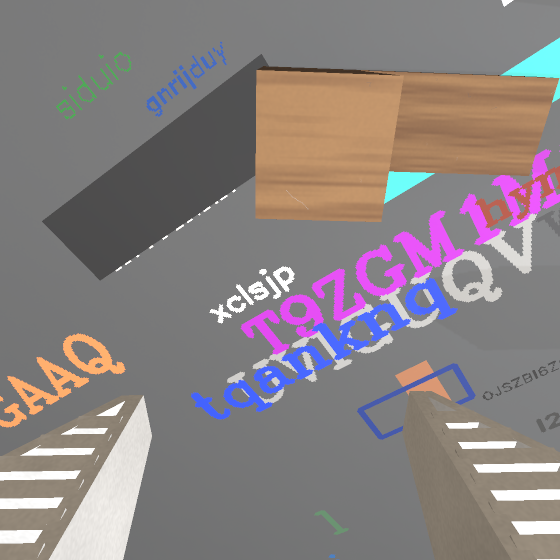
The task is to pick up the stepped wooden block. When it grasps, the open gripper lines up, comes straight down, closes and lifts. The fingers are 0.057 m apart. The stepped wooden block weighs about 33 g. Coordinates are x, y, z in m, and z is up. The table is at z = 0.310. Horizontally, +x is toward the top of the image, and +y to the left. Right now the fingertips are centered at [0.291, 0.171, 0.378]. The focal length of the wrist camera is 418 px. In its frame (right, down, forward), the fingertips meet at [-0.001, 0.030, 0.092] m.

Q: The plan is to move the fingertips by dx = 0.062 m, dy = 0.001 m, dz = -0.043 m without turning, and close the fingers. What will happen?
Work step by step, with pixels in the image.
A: Open fingertips: [152, 95] and [387, 94]
Their height above the table: 0.025 m
Way in: clear.
The fingers overlap it by 0.031 m from their tips.
Width at the pads: 0.025 m
Once gripped, the pads press on it head-on.
Weight: about 33 g
Center of mass: [356, 127], 0.016 m horizontally from the middle of where it's gripped
The pads can hold that.
Answer: It's held firmly, and lifts cleanly.
